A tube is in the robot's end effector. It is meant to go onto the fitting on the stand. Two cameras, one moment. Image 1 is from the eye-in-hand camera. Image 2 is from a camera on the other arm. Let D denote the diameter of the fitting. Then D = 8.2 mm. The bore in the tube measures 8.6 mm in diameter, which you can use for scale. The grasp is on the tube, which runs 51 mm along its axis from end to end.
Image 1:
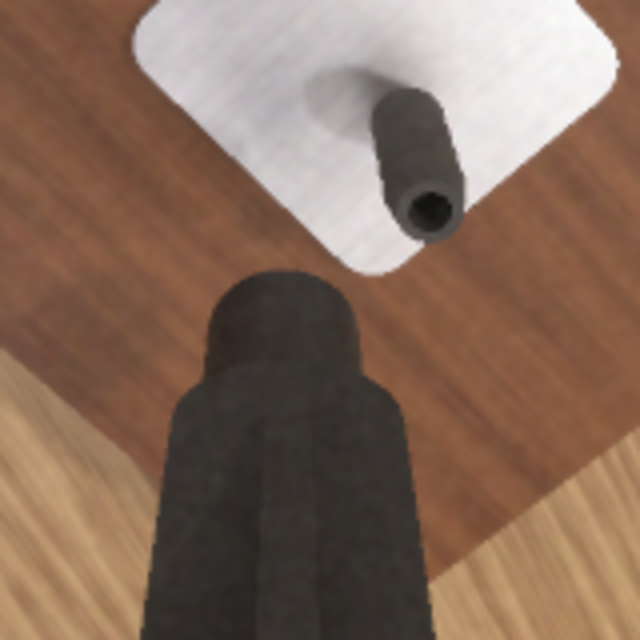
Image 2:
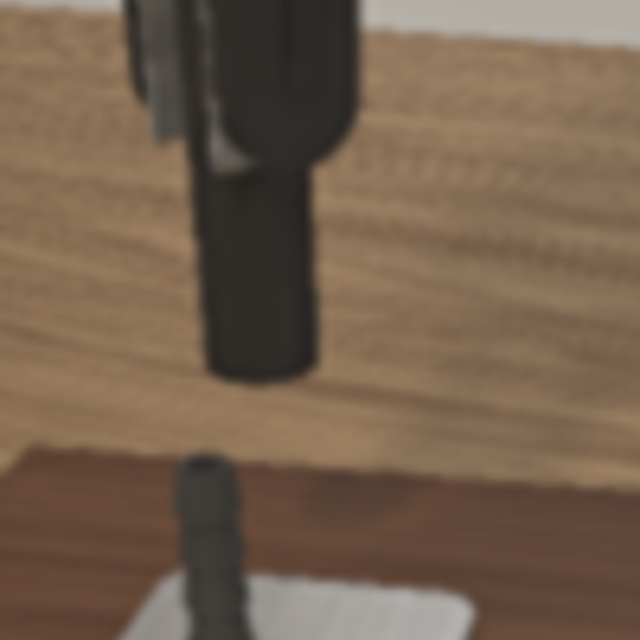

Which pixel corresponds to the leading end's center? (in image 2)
[263, 364]
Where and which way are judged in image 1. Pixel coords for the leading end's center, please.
[283, 335]
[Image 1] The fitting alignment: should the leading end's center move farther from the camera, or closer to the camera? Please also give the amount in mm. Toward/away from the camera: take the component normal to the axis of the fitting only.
Closer, 8.2 mm
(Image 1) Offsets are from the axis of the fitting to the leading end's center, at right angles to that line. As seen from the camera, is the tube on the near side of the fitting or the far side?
far
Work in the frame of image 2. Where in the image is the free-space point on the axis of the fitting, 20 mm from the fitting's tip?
[188, 295]
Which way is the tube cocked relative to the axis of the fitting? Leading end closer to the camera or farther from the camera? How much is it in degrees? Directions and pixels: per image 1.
0°
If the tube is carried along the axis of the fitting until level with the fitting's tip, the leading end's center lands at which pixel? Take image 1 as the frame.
[282, 309]
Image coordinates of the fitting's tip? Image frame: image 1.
[430, 212]
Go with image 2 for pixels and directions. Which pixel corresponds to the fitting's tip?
[204, 463]
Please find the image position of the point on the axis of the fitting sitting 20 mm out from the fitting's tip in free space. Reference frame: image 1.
[455, 313]
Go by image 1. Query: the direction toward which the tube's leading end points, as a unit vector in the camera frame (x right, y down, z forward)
[0.00, -0.39, 0.92]
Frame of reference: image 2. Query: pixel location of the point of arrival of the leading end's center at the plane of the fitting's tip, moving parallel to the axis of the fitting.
[266, 404]
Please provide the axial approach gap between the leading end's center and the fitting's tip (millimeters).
5.3 mm
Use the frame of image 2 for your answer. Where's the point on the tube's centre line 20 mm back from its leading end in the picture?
[252, 200]
